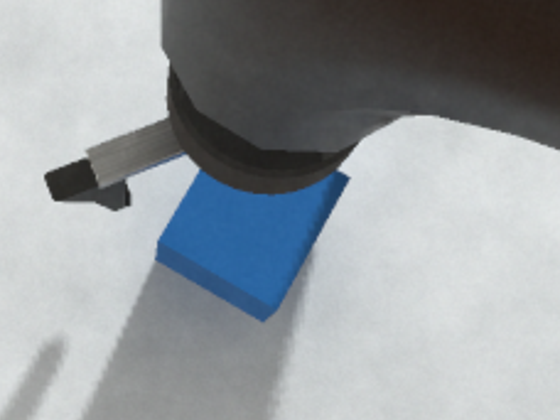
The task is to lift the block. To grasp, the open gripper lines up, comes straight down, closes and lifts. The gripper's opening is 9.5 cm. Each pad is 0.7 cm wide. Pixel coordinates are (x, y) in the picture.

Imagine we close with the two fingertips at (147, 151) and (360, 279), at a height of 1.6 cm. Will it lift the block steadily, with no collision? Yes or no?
Yes
